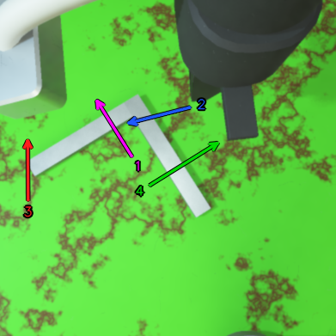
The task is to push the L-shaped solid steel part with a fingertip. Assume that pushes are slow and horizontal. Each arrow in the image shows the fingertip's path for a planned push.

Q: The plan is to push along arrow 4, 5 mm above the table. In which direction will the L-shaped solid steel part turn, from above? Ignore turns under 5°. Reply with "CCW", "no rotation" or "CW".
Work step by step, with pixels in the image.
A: The push goes from (149, 185) to (217, 143).
In the image, it goes mostly right.
The center of mass is at (127, 148).
The push's line passes below the center of mass.
Pushing right, below the center of mass, turns it counterclockwise.
Answer: CCW
